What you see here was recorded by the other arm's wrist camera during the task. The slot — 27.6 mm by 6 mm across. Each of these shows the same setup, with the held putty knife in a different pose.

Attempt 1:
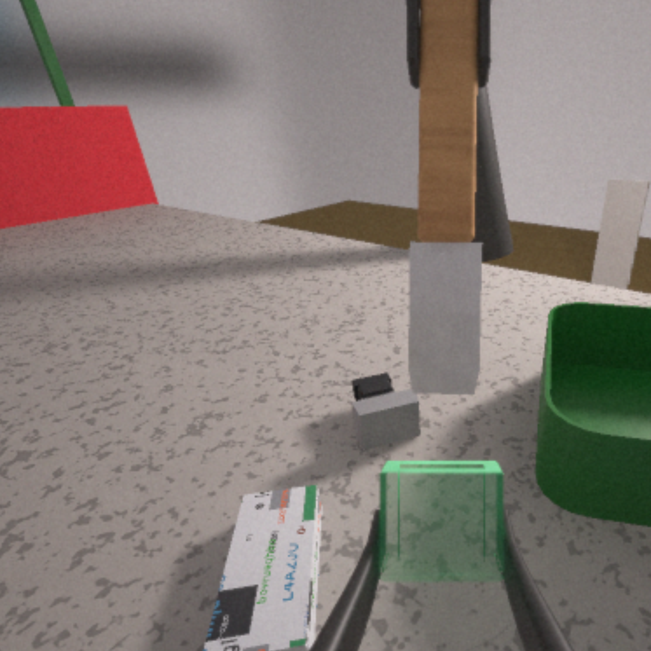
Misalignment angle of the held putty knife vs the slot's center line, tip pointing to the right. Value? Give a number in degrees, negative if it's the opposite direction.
-0.8
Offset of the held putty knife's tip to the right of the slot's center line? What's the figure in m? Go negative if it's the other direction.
+0.001
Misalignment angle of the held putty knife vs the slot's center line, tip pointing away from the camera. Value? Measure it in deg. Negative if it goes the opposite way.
+1.3
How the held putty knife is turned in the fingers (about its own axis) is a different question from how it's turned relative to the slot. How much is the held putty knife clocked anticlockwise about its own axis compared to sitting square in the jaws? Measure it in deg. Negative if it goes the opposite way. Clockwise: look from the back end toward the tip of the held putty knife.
0.0

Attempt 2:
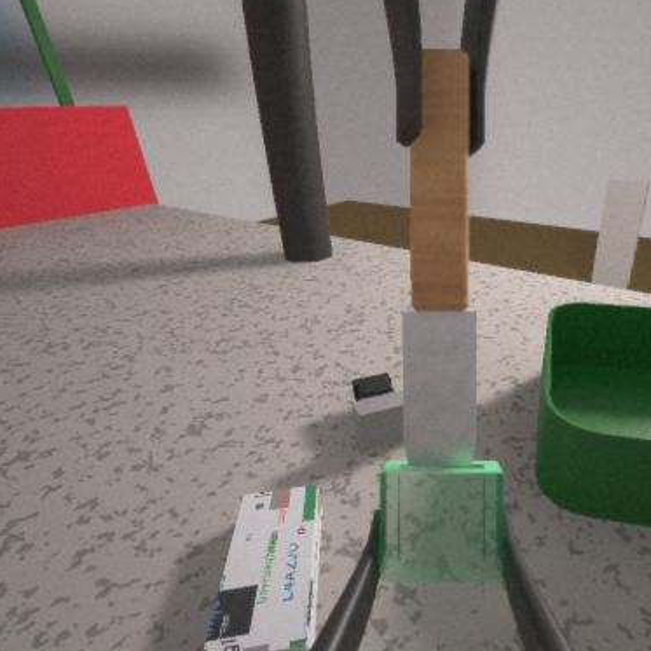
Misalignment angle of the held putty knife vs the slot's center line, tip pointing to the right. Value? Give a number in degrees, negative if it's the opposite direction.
0.0
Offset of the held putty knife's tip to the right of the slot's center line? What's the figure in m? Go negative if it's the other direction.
-0.001
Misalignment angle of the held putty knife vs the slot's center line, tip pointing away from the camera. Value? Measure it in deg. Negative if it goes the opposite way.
-0.2
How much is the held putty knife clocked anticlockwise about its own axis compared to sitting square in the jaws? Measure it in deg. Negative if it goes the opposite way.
-27.6

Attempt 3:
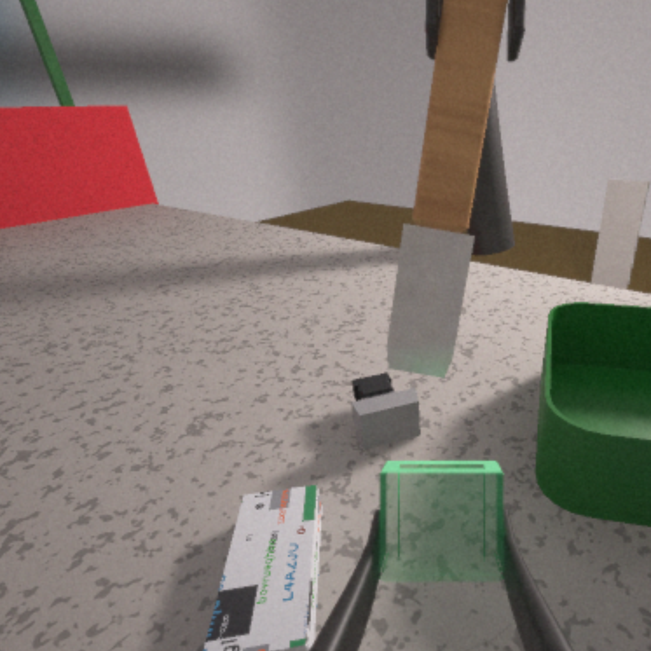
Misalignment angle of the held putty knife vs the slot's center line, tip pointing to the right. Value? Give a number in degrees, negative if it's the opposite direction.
-9.1
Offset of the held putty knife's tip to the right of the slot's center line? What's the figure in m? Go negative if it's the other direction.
-0.008
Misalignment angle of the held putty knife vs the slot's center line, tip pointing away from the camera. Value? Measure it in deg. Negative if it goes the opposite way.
+14.1
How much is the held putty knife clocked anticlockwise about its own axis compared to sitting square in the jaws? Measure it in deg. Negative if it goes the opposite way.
-0.8

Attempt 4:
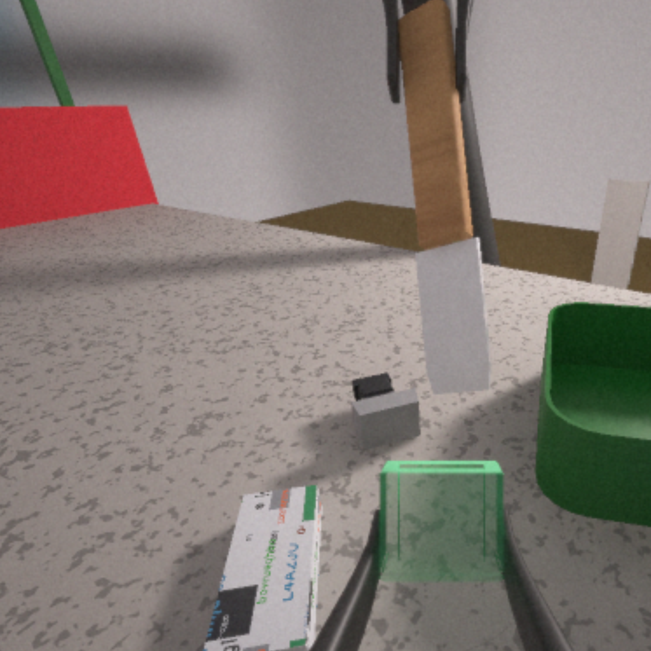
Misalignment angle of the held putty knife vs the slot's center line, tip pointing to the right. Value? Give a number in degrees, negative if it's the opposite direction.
+5.7
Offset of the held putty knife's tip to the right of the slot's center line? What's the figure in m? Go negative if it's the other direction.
+0.006
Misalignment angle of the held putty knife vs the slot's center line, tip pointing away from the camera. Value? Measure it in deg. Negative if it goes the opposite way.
-2.9
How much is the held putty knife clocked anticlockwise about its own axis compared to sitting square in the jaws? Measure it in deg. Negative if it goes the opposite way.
-28.6
